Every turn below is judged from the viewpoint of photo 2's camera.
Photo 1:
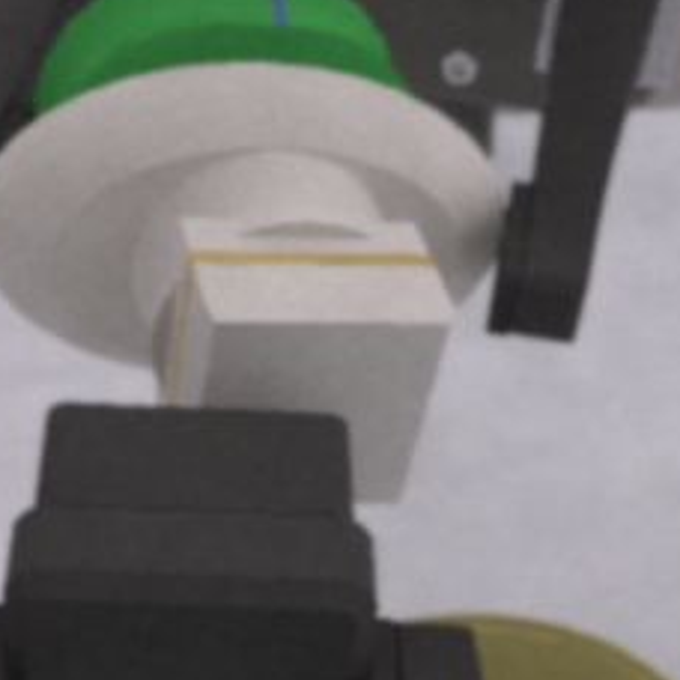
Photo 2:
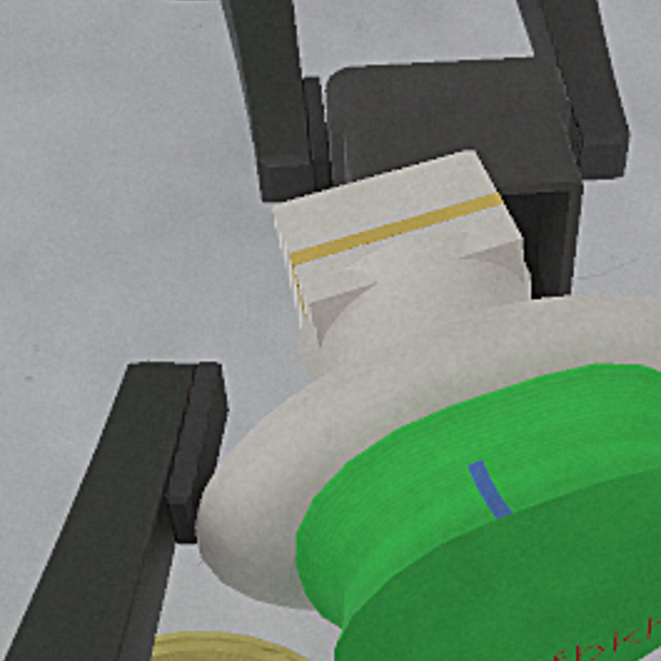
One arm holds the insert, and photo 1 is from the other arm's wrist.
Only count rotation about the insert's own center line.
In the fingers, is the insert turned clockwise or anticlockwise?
anticlockwise
